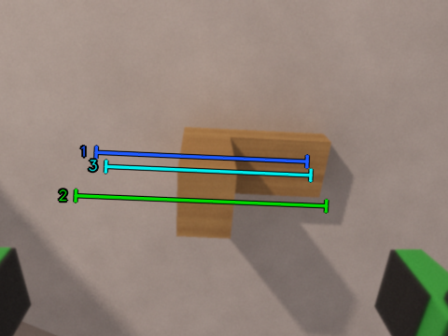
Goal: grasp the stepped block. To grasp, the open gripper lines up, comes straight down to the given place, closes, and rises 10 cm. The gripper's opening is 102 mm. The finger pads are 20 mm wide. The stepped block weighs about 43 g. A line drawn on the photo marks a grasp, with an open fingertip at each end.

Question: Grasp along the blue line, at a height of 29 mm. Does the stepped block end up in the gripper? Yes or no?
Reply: Yes
